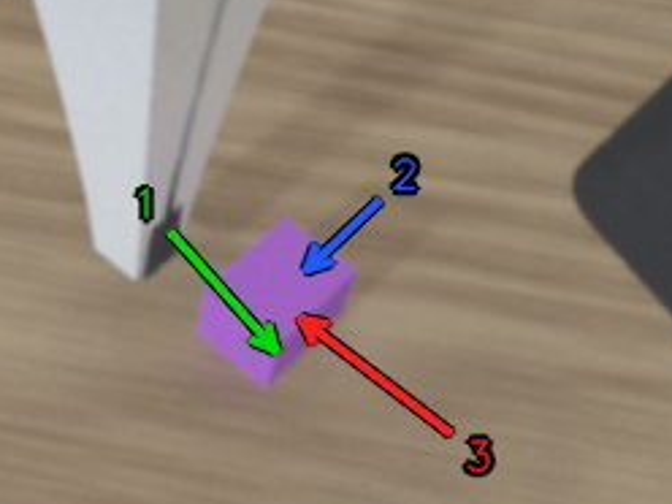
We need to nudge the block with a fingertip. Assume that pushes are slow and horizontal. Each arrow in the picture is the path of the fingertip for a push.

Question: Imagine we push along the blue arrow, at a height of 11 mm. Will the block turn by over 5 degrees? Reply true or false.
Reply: false
